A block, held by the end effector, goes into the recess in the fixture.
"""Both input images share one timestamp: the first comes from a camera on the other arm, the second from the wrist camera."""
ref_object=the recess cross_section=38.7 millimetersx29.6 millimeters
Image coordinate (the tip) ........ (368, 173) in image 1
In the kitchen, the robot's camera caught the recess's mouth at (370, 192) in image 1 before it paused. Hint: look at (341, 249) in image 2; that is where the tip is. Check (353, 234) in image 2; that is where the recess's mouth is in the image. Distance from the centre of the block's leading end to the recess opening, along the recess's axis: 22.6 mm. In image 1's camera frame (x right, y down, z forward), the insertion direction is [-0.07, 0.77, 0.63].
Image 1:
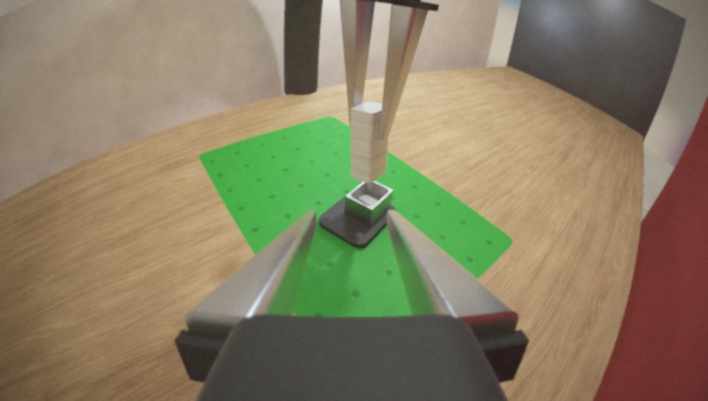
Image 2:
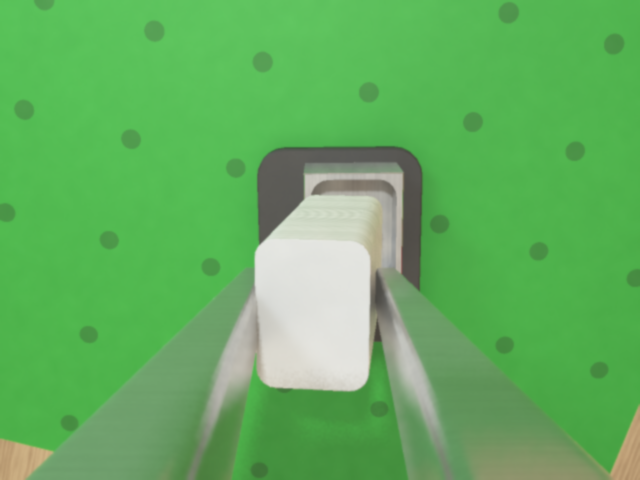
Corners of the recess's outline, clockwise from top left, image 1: (348, 195), (368, 179), (390, 190), (371, 207)
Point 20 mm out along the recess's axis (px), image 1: (372, 177)
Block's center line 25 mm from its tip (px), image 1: (369, 151)
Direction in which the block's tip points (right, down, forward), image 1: [0.00, 0.84, 0.55]
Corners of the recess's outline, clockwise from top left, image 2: (310, 179), (397, 179), (395, 287), (311, 288)
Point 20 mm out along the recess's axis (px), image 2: (356, 249)
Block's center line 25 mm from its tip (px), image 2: (333, 268)
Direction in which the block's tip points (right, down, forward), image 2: [0.12, -0.20, 0.97]
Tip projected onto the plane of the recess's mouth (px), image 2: (339, 233)
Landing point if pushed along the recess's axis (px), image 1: (366, 190)
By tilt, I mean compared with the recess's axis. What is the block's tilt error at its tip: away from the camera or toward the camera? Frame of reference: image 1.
The tip is off by 5.8° toward the camera.
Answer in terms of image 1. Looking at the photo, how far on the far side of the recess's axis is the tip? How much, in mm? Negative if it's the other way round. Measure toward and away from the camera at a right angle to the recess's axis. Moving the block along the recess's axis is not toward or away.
2.9
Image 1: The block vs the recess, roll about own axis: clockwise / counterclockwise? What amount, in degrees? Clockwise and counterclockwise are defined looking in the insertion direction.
Clockwise, 0.6 degrees
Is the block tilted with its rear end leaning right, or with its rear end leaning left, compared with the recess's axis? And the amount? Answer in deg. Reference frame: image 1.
Left, 4.6 degrees
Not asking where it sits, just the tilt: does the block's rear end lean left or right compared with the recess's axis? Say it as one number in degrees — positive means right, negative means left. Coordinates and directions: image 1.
-4.6
